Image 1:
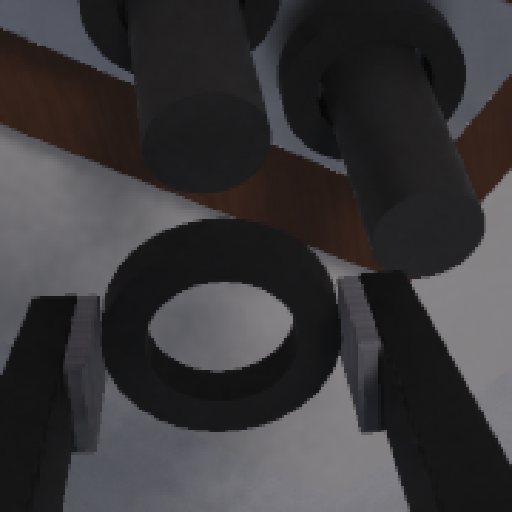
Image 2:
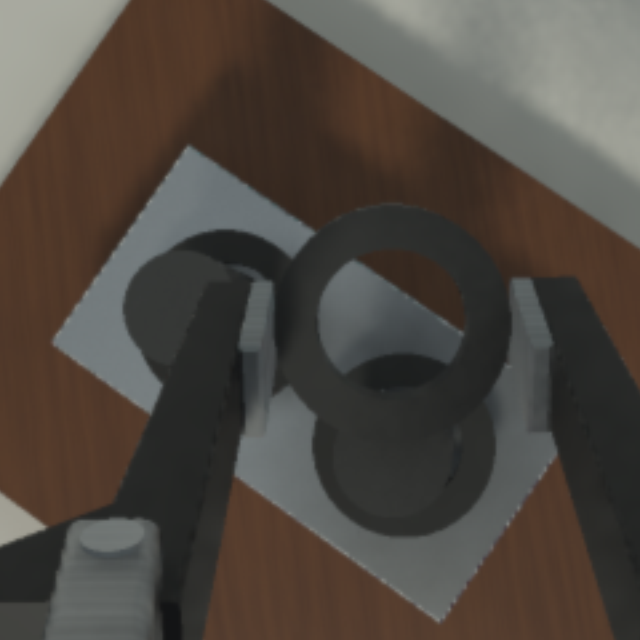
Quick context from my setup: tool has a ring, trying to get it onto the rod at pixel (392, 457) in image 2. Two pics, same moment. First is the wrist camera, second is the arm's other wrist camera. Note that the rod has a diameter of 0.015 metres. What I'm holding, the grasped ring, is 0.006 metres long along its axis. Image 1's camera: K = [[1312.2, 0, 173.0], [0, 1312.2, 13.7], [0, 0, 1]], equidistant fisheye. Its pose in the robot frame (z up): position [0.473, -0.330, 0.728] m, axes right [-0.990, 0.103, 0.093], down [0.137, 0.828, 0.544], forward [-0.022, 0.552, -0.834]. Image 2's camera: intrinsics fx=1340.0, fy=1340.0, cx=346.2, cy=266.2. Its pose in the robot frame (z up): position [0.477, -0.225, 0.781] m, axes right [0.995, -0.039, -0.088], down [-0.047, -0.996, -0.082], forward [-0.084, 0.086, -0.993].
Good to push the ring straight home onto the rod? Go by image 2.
Not yet. Tilt the ring's back end 4° left and 9° up in the image, pivoting on its leading end. Move the ring 17 mm down in the image. Then slide it straight on.
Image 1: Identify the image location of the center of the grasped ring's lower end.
(220, 313)
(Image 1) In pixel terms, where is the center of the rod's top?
(207, 144)
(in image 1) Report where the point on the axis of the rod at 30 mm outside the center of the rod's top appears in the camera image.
(242, 336)
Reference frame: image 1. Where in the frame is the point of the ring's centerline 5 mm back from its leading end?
(221, 340)
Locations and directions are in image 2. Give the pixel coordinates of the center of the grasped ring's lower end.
(391, 319)
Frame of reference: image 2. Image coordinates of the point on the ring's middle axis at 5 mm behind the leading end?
(392, 324)
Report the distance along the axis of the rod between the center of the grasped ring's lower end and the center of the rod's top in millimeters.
11 mm
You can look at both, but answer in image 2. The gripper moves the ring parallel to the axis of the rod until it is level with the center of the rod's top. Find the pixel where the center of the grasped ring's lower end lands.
(395, 323)
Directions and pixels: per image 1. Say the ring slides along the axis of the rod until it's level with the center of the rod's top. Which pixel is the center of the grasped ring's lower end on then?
(209, 251)
